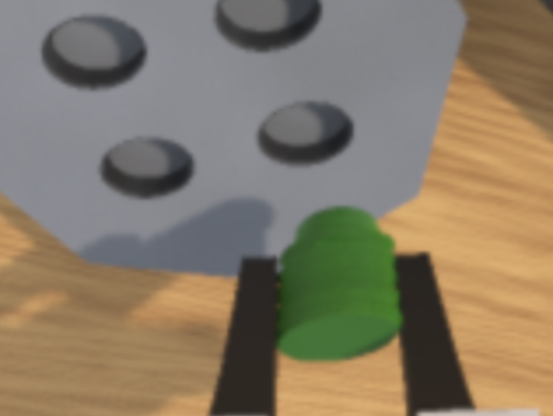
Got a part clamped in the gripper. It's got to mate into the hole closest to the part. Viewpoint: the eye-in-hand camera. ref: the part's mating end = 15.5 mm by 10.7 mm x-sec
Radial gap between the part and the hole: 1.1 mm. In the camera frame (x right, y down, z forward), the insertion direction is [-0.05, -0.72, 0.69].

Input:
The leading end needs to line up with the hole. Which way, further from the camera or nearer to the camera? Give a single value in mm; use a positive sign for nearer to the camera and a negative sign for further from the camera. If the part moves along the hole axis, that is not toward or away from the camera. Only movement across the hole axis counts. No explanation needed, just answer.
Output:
+6.0

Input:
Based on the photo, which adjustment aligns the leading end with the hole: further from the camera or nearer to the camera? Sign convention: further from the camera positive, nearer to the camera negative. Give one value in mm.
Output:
-6.0

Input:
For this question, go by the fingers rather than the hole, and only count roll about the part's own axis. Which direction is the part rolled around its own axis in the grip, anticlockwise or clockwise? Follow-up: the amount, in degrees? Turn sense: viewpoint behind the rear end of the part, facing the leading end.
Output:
Anticlockwise, 11°

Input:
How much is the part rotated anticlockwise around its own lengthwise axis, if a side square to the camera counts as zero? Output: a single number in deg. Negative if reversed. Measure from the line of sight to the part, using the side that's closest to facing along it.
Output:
+12

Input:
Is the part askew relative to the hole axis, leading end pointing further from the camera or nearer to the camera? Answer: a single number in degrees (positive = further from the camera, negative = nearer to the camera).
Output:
+6
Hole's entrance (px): (305, 135)
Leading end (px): (337, 230)
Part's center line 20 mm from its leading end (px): (337, 297)
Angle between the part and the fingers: 6°
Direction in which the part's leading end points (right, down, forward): [-0.03, -0.65, 0.76]
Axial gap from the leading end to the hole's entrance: 22.2 mm
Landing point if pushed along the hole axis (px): (334, 160)
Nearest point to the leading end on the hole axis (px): (305, 204)
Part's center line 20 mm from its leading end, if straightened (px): (340, 305)
